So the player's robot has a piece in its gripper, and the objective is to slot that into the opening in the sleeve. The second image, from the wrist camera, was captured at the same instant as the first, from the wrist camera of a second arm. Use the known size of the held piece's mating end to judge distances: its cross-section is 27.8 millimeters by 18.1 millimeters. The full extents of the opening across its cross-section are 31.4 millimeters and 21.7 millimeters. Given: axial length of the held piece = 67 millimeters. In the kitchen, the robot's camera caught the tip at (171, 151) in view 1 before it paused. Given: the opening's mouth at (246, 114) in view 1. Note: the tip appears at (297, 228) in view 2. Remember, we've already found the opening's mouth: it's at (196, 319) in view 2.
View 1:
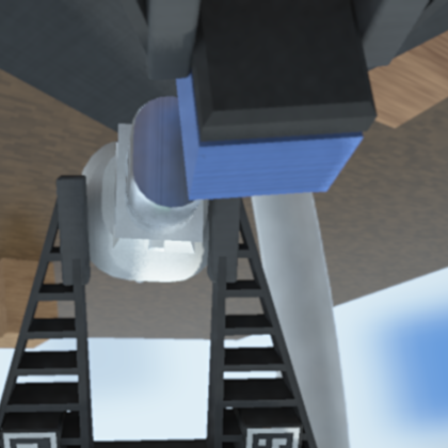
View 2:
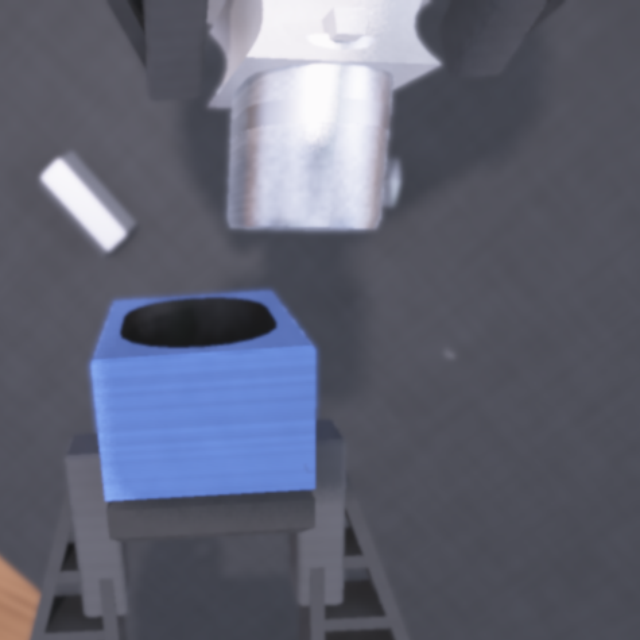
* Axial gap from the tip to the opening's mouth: 11.7 mm
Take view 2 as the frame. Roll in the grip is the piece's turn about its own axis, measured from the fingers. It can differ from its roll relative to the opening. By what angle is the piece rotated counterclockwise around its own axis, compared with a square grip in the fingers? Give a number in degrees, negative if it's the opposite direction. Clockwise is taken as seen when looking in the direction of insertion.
2.5
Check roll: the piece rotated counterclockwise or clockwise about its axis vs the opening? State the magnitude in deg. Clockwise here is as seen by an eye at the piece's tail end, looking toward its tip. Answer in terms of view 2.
Counterclockwise, 5.3°
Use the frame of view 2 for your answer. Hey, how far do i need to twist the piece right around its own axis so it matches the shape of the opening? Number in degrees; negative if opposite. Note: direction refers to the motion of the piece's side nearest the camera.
-5.3
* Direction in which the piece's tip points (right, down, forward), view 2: [-0.02, 0.97, 0.23]
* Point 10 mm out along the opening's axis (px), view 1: (237, 142)
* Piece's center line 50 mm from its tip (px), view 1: (146, 222)
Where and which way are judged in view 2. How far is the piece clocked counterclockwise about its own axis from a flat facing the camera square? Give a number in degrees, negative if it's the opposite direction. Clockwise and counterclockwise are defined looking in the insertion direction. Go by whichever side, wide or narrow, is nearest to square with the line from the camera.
15.2
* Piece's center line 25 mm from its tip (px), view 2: (310, 29)
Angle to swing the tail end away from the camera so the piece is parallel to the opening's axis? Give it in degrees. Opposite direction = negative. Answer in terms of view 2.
-7.2
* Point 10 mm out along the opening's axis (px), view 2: (192, 248)
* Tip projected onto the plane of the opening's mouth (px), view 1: (174, 119)
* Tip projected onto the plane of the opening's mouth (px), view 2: (298, 312)
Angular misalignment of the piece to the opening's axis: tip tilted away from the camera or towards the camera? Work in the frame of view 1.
Towards
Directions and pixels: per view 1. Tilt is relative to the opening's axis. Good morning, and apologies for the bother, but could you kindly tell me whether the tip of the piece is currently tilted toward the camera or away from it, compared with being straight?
Toward
